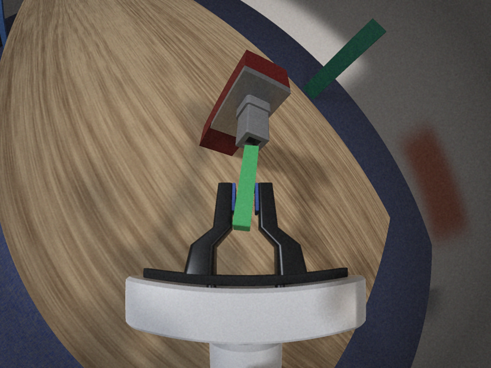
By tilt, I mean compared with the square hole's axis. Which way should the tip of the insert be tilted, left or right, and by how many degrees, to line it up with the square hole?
Left, 4 degrees
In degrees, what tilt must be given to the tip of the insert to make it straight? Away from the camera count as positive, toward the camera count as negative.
-4°
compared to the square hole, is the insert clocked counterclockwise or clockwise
counterclockwise
